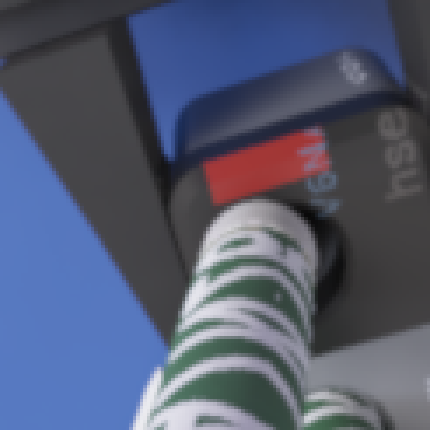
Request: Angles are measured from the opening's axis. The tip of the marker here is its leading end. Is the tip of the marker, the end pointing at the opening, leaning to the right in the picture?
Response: Yes

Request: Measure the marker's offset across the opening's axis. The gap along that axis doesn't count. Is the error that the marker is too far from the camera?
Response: No

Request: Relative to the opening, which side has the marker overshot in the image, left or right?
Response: Left

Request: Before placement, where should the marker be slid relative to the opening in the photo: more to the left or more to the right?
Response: It should be slid more to the right.

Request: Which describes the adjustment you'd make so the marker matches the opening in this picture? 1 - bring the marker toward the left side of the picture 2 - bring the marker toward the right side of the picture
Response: 2
